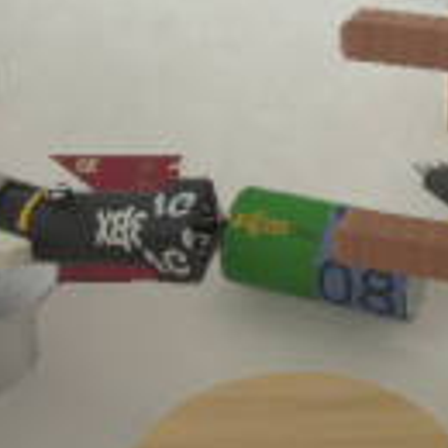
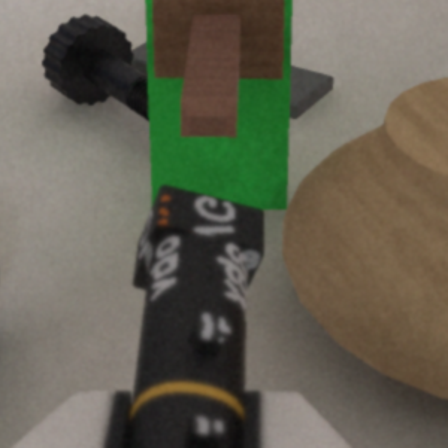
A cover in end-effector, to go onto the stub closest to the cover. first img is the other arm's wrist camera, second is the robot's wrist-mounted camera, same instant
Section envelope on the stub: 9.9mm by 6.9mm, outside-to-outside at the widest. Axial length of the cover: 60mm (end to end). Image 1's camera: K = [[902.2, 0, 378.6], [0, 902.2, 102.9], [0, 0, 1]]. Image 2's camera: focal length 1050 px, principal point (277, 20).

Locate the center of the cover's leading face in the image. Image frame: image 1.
(205, 229)

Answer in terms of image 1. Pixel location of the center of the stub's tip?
(335, 233)

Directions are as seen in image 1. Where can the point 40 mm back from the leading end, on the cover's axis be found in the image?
(26, 227)

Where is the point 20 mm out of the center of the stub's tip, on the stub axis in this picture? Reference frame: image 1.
(234, 217)

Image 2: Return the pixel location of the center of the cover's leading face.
(200, 227)

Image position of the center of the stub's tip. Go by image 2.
(208, 124)

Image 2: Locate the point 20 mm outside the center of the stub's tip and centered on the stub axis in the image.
(202, 185)

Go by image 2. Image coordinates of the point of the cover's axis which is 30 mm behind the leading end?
(189, 387)

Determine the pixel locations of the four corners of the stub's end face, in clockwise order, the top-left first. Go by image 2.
(189, 116), (226, 116), (226, 133), (189, 133)

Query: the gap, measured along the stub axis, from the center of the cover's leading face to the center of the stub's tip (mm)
26 mm

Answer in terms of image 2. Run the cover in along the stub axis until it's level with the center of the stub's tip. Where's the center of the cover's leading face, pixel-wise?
(208, 143)

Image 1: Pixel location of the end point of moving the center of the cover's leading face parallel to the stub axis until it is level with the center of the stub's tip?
(335, 251)

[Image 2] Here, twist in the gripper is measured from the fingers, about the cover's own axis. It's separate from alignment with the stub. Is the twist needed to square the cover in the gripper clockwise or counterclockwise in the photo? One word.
counterclockwise

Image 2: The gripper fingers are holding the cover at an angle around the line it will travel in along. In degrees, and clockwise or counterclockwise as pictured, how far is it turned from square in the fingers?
18 degrees, clockwise

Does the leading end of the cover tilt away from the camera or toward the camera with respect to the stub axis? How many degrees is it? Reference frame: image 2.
toward, 9 degrees

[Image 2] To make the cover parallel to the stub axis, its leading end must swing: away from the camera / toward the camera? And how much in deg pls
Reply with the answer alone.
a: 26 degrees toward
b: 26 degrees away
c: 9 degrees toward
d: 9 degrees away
d

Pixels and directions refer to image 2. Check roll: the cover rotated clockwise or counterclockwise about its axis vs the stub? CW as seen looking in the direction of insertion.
clockwise

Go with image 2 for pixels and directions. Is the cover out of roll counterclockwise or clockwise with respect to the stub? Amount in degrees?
clockwise, 18 degrees

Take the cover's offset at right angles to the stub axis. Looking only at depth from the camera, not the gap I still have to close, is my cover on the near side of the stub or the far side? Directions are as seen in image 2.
It's on the far side.

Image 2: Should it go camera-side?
Yes.

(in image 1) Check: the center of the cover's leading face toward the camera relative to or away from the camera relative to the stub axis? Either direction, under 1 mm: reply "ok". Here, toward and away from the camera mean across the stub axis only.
away

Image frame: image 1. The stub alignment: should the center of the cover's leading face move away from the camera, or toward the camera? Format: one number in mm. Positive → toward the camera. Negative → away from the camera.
2

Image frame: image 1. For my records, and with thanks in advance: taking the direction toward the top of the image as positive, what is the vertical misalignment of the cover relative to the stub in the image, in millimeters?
-3 mm
